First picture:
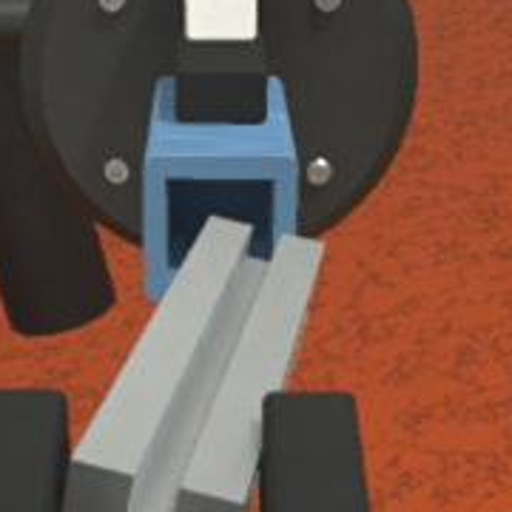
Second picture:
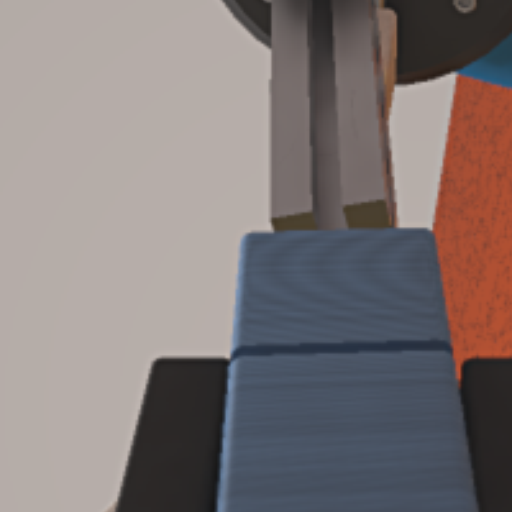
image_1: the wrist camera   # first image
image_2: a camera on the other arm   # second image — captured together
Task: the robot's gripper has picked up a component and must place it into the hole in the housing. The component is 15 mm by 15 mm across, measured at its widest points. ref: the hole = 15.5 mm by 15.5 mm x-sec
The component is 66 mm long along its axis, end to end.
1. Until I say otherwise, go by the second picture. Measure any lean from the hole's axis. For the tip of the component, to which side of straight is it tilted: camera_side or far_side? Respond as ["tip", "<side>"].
["tip", "far_side"]
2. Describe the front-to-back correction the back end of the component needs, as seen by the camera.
Leaning away from the camera
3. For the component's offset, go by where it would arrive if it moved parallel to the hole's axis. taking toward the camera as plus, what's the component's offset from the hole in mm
-5 mm
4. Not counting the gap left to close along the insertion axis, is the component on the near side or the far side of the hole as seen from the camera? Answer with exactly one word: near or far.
far
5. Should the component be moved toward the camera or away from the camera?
toward the camera
